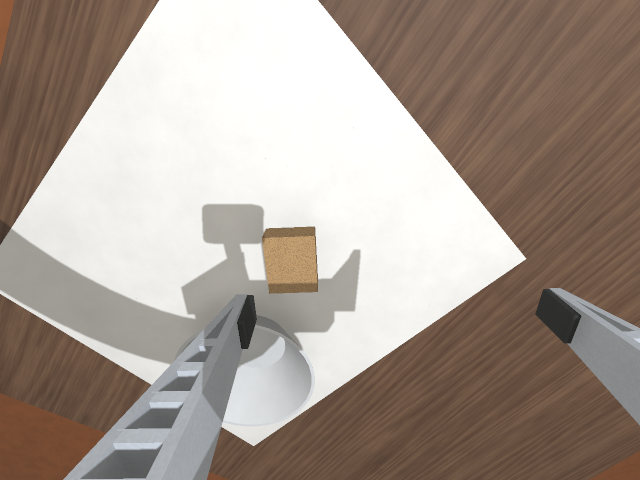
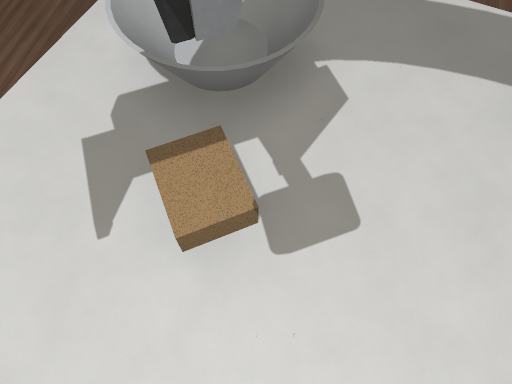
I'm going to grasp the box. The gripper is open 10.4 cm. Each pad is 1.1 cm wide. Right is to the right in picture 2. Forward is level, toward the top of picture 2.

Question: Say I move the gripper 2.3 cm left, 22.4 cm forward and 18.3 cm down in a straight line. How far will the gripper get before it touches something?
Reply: All the way
